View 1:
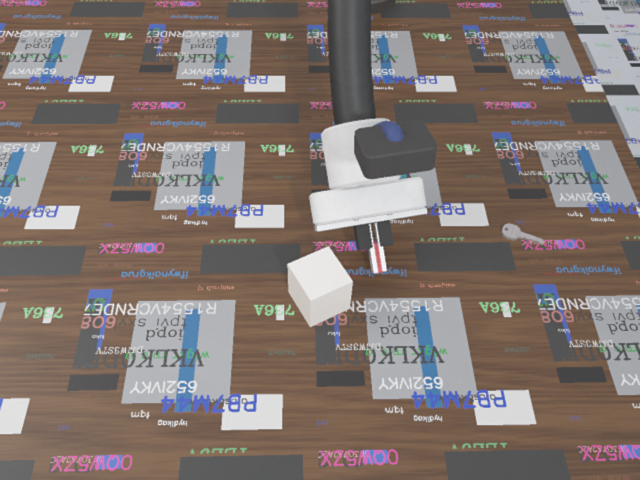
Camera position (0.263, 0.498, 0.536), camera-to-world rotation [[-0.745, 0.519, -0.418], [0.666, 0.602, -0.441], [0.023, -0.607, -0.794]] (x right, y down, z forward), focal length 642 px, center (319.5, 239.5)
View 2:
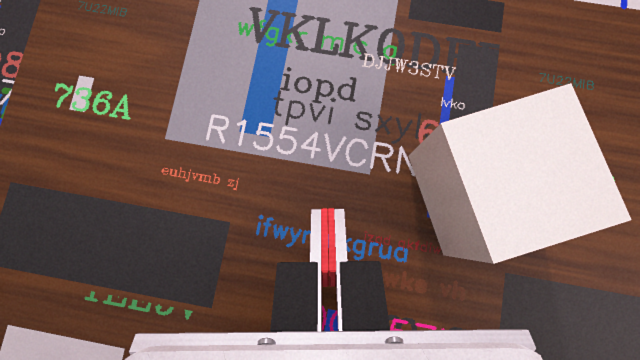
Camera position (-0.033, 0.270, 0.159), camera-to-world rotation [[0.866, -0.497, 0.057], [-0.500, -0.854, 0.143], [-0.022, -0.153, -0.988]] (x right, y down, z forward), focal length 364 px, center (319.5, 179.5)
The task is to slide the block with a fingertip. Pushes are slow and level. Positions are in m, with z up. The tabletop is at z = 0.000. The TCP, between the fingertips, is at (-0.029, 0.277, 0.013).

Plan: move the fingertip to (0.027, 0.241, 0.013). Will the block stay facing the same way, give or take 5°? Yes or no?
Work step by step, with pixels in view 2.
The push goes from (327, 216) to (497, 223).
In view 2, it goes mostly right.
The center of mass is at (498, 181). Projected to the push's height, it's at (486, 185).
The push's line passes below the center of mass.
Pushing right, below the center of mass, turns it counterclockwise.
Answer: No

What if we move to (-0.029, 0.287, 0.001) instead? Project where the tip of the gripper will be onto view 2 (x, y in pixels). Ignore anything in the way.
(316, 197)

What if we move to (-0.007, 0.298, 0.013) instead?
(348, 143)
